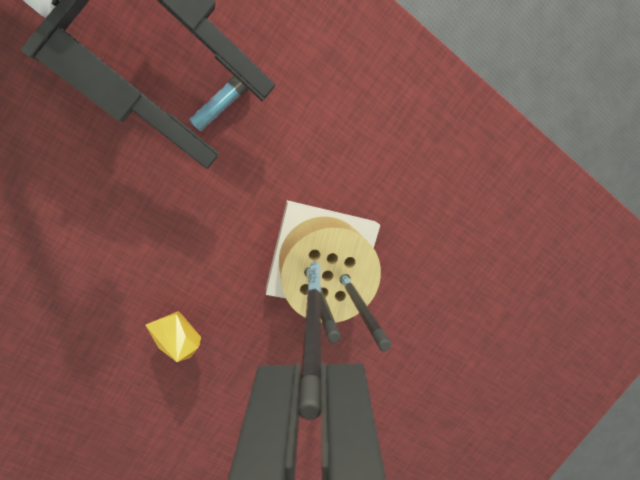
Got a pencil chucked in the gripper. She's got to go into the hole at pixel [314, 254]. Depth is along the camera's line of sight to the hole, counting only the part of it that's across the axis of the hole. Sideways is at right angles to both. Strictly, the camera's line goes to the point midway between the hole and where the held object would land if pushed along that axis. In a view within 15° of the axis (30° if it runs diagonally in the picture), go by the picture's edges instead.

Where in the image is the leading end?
(315, 260)
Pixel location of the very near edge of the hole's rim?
(312, 249)
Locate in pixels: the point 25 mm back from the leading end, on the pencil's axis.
(314, 273)
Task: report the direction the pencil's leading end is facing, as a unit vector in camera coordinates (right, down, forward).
[0.00, -0.26, 0.97]
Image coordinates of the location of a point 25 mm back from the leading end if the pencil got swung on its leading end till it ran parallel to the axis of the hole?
(320, 272)
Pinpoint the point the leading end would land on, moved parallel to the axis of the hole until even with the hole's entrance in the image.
(307, 243)
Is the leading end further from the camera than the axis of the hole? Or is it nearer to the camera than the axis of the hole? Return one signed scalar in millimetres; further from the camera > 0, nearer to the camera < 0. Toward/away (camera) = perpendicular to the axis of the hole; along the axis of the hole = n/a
-10.7
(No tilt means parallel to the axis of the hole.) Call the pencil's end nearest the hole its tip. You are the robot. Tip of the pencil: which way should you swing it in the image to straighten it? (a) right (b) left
b
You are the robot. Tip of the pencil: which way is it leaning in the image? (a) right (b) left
a
